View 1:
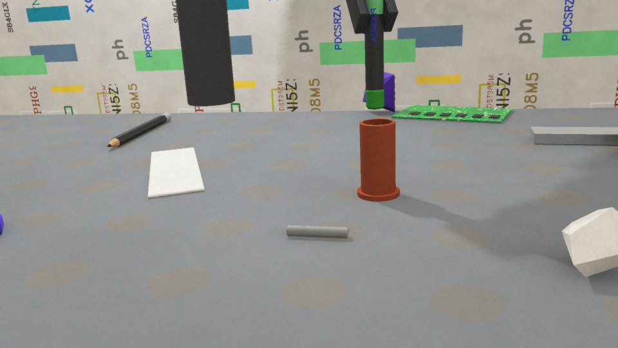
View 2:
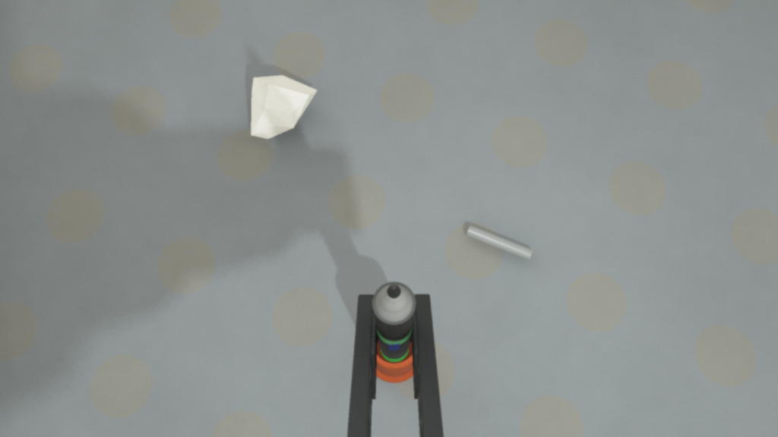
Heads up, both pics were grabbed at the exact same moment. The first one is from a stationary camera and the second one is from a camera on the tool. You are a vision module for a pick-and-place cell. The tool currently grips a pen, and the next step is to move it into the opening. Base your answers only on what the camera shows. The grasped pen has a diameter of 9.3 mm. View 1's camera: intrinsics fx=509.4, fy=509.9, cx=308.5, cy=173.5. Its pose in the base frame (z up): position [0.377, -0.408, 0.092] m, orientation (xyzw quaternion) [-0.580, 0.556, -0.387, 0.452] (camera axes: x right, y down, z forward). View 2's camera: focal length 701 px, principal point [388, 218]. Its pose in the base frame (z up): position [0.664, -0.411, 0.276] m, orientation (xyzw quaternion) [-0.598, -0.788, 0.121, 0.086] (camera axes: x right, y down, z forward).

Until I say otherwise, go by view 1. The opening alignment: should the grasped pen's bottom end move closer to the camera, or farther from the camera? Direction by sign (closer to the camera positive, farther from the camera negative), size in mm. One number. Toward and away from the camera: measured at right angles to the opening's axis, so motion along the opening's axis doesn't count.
3.0
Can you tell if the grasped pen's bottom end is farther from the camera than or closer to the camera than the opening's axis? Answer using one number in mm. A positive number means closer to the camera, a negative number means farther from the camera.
-3.0
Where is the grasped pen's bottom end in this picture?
[375, 108]
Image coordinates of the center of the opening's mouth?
[377, 121]
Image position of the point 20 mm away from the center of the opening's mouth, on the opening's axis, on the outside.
[376, 82]
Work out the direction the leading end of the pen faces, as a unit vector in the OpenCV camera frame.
[0.05, 0.96, 0.29]
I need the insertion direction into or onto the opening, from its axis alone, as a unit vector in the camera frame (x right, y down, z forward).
[0.05, 0.96, 0.29]
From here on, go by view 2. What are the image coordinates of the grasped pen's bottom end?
[394, 347]
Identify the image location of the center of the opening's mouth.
[394, 340]
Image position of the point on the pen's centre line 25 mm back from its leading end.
[394, 337]
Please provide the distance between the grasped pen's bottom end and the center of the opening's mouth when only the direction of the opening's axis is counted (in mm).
6.6
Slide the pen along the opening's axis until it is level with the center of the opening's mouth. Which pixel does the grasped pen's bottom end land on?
[394, 350]
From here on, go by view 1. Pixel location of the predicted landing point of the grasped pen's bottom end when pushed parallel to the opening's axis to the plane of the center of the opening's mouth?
[375, 120]
